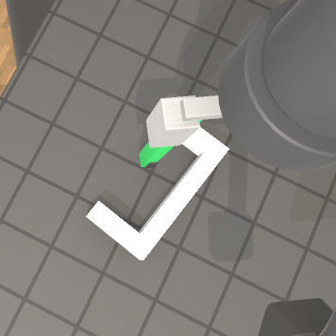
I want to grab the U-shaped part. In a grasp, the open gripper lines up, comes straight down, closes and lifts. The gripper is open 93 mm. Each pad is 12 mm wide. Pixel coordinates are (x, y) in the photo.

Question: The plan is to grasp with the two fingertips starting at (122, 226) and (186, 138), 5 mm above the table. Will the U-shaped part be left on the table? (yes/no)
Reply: yes
